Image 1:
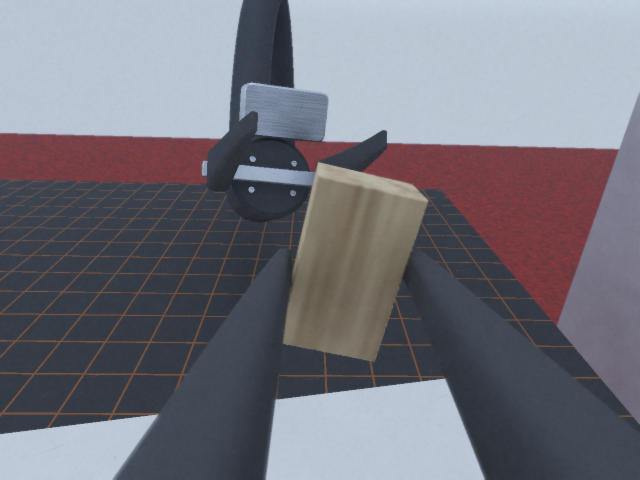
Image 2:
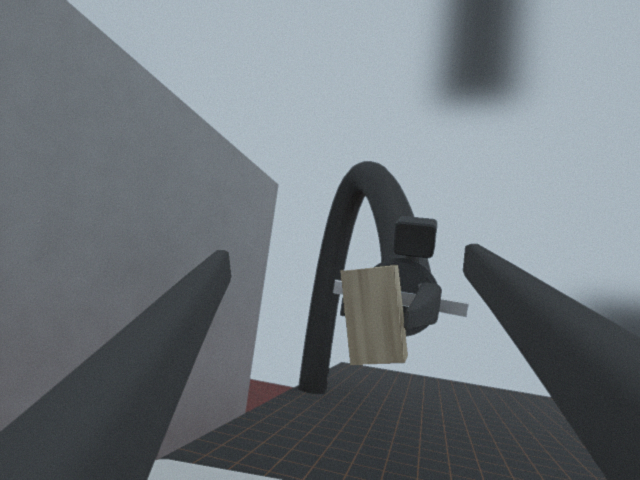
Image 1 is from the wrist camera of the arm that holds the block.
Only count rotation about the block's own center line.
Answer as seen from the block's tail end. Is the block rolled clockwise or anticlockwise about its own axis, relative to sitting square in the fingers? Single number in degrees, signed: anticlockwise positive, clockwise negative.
-14.8
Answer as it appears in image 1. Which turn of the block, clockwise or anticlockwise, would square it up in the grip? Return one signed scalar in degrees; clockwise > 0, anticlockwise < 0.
-14.8
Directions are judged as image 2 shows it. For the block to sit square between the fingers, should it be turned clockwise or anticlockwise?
clockwise
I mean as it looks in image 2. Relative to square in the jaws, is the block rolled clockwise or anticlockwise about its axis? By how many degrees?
anticlockwise, 14.8°
